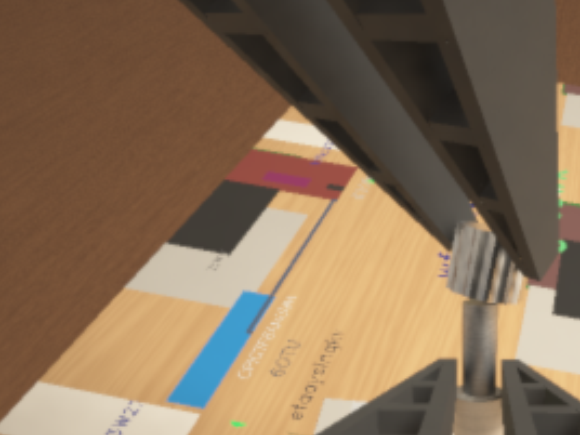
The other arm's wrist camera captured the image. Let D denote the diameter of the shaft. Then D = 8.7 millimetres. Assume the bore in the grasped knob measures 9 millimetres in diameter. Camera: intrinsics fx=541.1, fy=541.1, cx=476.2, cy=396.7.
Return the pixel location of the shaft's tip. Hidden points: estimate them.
(480, 302)

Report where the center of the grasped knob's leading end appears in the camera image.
(484, 293)

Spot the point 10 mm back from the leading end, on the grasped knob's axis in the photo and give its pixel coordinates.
(492, 250)

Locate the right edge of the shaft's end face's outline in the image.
(498, 302)

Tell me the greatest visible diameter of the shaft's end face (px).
36 px

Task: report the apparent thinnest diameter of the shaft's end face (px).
7 px

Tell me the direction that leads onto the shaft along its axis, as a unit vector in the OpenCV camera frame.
[-0.02, 0.93, 0.36]

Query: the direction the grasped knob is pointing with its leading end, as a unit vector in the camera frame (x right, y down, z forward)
[-0.19, 0.91, 0.38]

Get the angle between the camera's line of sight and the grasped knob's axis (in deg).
79 deg

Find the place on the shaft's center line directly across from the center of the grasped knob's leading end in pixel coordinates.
(480, 292)

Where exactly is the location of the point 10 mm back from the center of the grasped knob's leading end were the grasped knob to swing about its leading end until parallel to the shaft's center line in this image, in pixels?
(485, 249)

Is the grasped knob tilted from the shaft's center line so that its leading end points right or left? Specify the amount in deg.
left, 10 deg

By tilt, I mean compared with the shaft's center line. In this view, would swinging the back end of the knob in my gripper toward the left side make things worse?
No

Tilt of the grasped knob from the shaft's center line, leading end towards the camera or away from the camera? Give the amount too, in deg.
away, 1 deg

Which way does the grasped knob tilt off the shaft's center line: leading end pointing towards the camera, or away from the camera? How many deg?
away, 1 deg

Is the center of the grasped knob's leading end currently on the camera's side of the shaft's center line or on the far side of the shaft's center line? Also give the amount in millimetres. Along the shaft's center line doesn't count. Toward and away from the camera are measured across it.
Can't tell exactly from this view: probably between 9.0 mm to the camera's side and 3.0 mm to the far side. A closer look or another angle would help.
